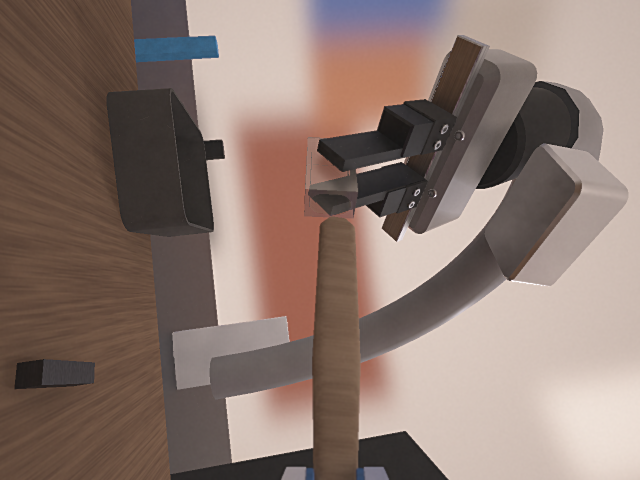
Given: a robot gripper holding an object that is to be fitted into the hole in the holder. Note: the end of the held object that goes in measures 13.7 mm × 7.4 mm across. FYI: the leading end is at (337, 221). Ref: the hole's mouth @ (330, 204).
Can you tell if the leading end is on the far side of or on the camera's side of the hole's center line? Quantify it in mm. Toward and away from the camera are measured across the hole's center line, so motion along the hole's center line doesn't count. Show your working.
Leading end at (337, 221), hole at (330, 204)
Gap along the axis ≈ 9.0 mm
Pushed straight in, it lands at (336, 206)
Its miss has a component of 1.9 px away from the camera
Scale that way ≈ 1.86 px/mm
Offset = 1.9 / 1.86 = 1.0 mm
Answer: 1.0 mm to the far side
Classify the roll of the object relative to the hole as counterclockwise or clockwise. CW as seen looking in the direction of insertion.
Clockwise
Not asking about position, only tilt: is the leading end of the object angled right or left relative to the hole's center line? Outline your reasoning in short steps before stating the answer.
Leading end at (337, 221)
50 mm back along its center line: (336, 334)
If it were straight, that would be at (341, 337)
The difference has a component of 4.8 px left
At about 3.36 px/mm, that's 4.8 / 3.36 = 1.4 mm
Its back end leans asin(1.4 / 50) = 2° that way, so its leading end points right
Answer: Right
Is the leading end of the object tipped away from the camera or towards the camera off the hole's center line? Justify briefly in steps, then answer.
If it were straight, the object would be seen about 44° from end-on
It's seen about 42° from end-on
Its back end leans 44 - 42 = 2° towards the camera, so its leading end points away from the camera
Answer: Away
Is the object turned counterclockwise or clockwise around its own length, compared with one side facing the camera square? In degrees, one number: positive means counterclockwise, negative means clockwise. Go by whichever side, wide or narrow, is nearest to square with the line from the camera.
-11
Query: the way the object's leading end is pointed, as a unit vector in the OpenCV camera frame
[0.03, -0.72, 0.69]
